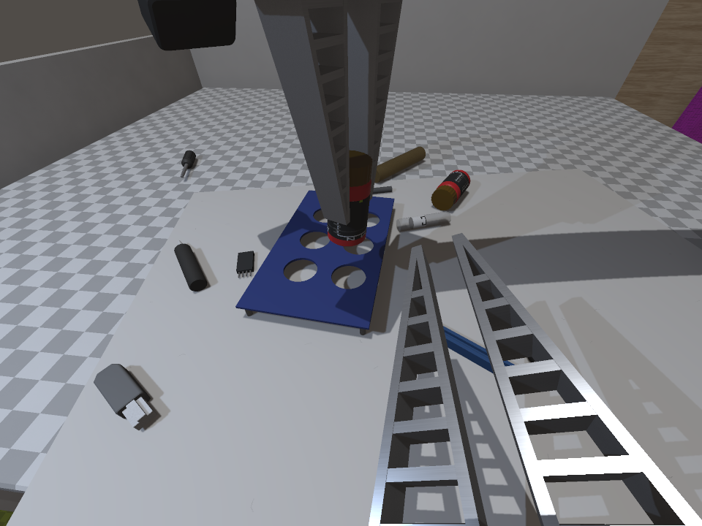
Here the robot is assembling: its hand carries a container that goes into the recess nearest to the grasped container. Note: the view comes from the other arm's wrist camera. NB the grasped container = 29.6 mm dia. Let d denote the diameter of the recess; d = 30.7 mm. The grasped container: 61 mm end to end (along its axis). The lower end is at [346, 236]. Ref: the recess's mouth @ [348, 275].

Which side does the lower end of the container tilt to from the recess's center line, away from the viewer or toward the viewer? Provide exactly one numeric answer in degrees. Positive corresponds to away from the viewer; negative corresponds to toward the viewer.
-1
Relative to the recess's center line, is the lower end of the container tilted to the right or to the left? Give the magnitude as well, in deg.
4 deg left
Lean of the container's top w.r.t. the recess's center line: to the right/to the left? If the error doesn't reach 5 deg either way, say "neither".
neither
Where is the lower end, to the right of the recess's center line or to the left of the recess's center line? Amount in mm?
0 mm
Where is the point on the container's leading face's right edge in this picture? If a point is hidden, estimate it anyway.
[363, 236]
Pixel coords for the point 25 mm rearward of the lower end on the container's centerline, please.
[348, 208]
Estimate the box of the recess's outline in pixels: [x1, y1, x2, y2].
[331, 264, 365, 288]
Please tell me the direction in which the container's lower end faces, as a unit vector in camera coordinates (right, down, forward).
[-0.07, 0.73, 0.68]
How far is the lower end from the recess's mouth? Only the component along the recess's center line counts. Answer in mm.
44 mm
